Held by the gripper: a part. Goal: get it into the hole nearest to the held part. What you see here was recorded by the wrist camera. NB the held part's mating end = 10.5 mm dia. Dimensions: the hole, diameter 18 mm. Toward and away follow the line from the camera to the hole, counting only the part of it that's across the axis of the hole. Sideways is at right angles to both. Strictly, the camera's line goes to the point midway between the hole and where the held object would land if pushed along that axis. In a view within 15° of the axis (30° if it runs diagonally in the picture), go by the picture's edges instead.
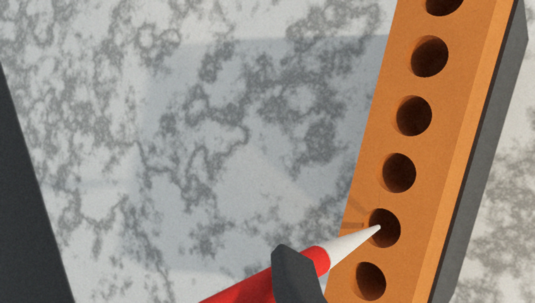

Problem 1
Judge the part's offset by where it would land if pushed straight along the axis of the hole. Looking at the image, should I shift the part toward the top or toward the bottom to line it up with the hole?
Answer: Shift it toward the bottom of the image.

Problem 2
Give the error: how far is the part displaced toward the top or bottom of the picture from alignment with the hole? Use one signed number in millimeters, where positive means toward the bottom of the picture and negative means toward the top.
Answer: -1 mm

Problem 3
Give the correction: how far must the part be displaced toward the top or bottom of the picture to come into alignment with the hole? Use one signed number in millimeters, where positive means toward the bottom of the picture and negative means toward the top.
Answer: +1 mm

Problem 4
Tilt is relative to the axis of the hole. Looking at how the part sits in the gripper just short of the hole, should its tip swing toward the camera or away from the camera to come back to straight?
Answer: Its tip should swing 11° away from the camera.
